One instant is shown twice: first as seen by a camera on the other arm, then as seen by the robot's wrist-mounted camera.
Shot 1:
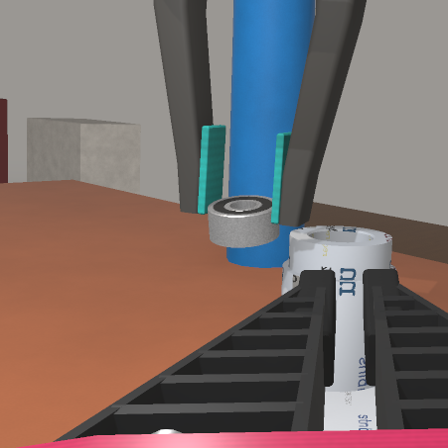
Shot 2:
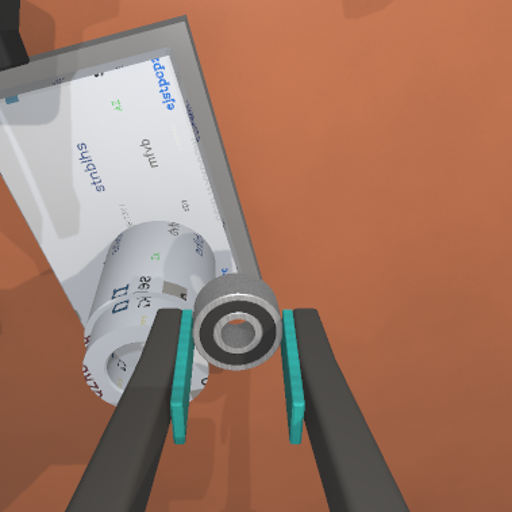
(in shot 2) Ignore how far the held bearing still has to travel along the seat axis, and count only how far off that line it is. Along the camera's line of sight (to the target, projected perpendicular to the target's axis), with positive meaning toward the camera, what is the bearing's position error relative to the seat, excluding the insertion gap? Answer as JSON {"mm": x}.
{"mm": 26}
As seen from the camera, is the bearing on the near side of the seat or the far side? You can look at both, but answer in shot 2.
near
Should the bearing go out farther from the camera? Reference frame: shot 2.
Yes
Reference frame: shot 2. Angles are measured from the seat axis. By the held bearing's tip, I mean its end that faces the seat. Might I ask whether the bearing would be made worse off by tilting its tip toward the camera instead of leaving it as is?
No
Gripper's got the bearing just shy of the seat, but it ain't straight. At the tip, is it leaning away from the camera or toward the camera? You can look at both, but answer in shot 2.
Away
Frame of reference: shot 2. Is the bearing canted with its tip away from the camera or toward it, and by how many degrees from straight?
Tip away from the camera, 9.9°
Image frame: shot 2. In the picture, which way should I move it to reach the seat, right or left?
left
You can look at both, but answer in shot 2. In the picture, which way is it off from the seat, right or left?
right
